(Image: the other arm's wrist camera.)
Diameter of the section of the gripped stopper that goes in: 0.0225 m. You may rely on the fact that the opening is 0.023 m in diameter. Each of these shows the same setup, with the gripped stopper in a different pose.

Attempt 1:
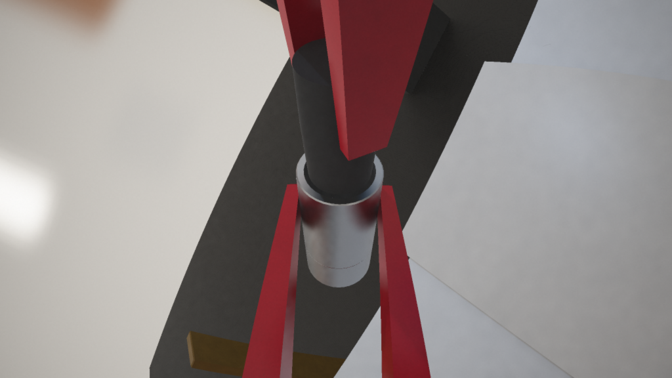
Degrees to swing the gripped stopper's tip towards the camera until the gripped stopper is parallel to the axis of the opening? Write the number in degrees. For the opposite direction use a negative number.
0
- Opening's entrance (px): (339, 169)

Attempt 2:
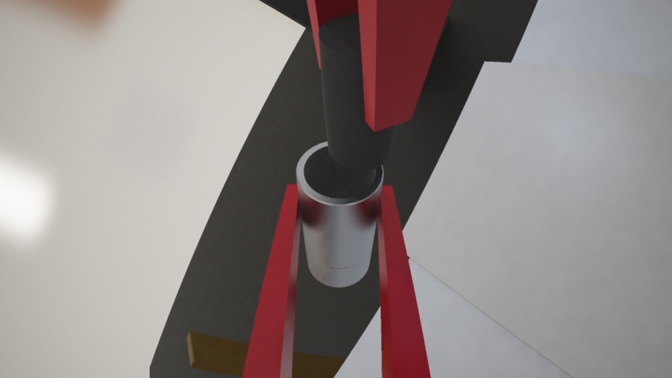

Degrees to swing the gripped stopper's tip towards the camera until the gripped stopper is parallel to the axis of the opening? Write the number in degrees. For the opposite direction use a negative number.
0
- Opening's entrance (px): (339, 169)

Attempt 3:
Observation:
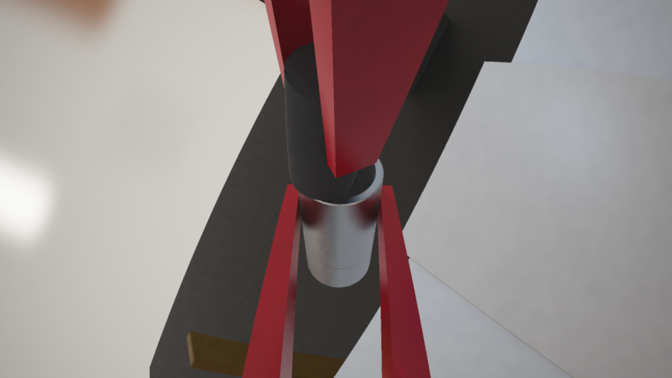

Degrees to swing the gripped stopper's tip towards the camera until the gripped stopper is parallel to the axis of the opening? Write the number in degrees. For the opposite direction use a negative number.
+6
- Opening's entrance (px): (339, 169)

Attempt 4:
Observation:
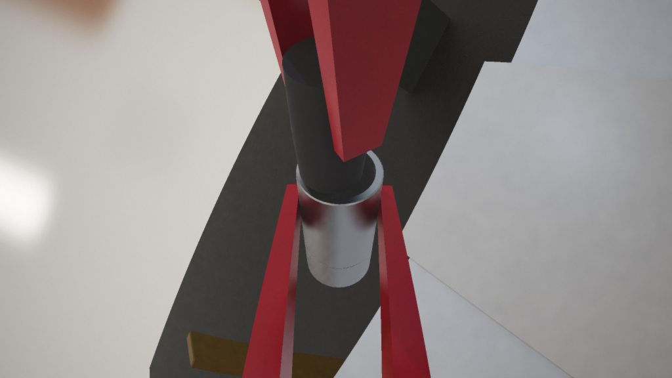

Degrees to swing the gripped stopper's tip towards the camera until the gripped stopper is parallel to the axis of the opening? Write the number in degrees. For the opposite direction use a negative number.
+2
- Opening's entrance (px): (339, 169)

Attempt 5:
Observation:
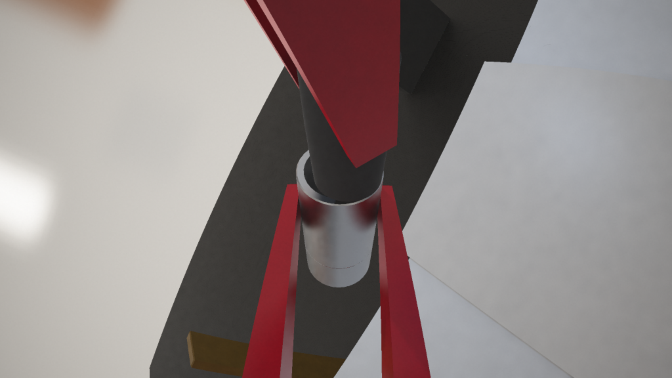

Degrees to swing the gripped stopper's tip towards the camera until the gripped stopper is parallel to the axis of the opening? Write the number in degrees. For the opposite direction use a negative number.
-2
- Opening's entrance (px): (339, 169)

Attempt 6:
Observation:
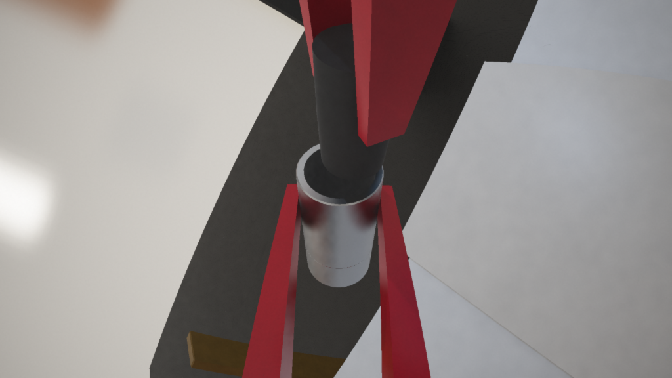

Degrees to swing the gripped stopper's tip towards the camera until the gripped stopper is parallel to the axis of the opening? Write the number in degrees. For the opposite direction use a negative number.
+2
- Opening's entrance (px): (339, 169)

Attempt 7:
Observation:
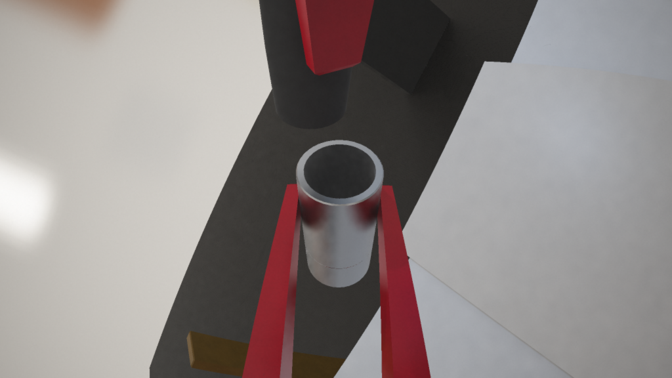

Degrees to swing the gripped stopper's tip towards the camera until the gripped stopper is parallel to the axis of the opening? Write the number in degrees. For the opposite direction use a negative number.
+1
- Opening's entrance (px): (339, 169)
